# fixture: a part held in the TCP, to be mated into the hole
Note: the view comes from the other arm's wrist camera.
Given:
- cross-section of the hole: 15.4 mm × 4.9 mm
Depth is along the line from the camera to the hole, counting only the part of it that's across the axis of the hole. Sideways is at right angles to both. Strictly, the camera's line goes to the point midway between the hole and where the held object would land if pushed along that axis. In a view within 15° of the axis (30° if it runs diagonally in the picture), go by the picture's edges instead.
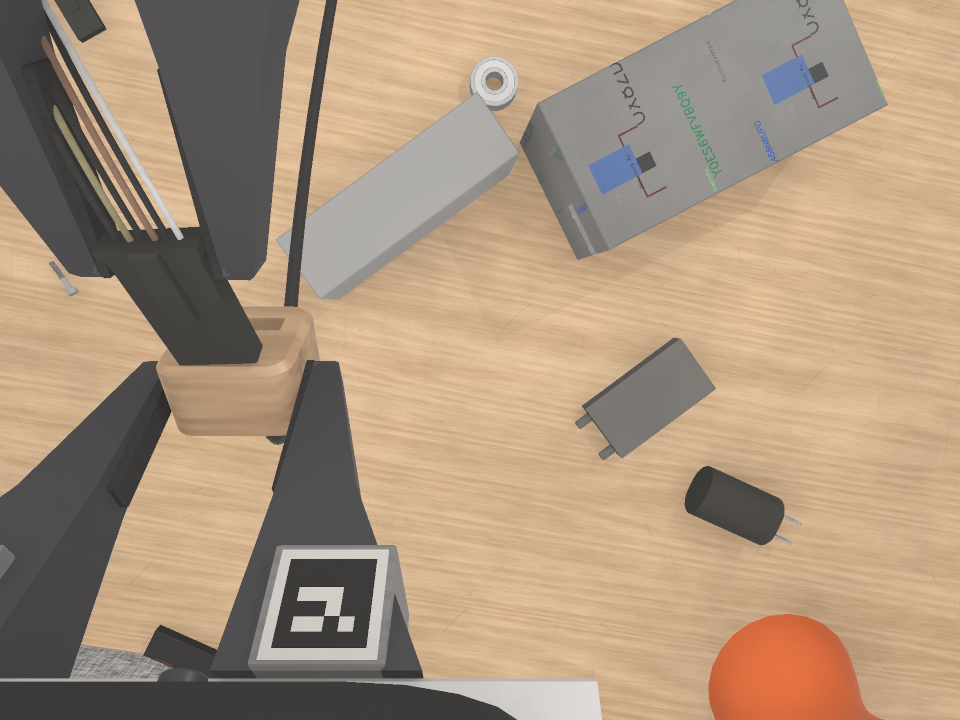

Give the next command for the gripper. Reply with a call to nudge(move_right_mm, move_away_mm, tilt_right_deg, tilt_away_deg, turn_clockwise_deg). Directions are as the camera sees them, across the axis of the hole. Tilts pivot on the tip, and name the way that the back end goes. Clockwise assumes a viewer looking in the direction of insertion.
nudge(5.6, 11.7, 11, 12, -2)
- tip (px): [221, 356]
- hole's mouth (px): [244, 324]
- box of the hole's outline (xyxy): [202, 317, 285, 330]
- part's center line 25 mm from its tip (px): [157, 253]
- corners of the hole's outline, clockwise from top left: [211, 317], [285, 317], [279, 330], [202, 330]
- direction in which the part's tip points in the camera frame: [0.08, 0.63, 0.77]
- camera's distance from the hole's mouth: 13.8 cm
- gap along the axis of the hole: 1.2 mm
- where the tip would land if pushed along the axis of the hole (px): [223, 361]
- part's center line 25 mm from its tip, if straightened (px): [185, 230]
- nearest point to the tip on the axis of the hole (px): [243, 319]
